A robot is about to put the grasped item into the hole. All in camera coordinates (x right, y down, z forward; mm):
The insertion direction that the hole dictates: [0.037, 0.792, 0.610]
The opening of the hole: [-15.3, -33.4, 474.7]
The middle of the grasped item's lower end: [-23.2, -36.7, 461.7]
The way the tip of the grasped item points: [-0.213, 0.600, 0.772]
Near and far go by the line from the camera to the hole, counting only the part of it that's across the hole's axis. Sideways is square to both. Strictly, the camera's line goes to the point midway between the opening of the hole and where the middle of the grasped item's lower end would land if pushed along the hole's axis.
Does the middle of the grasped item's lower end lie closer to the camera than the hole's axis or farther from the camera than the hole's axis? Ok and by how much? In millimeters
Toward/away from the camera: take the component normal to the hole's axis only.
Closer, 7.8 mm
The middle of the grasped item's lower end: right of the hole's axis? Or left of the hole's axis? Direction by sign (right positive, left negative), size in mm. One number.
-8.1
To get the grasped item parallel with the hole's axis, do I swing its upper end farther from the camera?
Yes
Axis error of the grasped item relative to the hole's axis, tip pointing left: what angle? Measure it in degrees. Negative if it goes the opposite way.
13.2
